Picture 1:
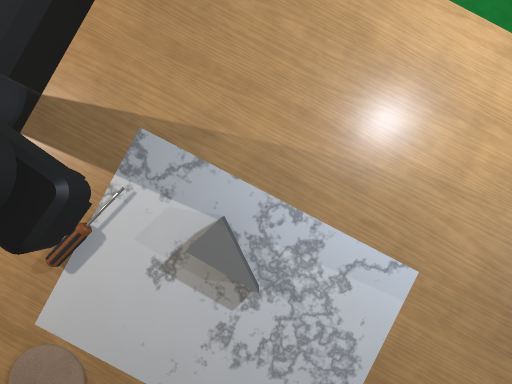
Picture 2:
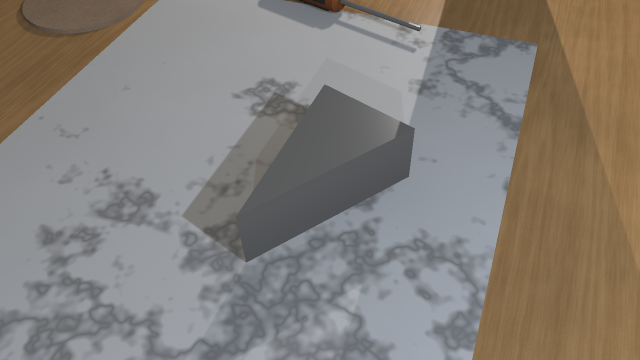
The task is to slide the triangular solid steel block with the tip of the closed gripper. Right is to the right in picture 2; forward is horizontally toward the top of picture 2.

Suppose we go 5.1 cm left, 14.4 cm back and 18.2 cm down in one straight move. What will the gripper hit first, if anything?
The triangular solid steel block
